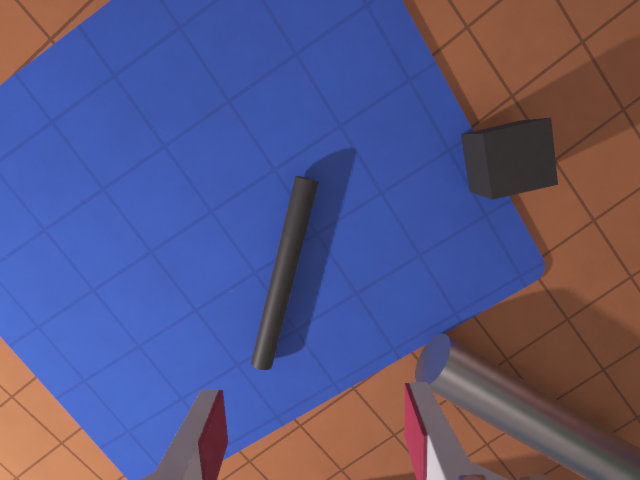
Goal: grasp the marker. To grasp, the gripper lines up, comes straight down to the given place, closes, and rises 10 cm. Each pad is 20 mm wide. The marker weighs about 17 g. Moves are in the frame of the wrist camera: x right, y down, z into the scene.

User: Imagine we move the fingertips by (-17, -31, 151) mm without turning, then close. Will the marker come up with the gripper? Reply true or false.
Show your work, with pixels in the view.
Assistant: Open fingertips: (249, 281) and (335, 278)
Their height above the table: 13 mm
Way in: clear.
The fingers overlap it by 3 mm from their tips.
They meet a corner or a slope.
That's too steep for friction to hold.
Answer: false
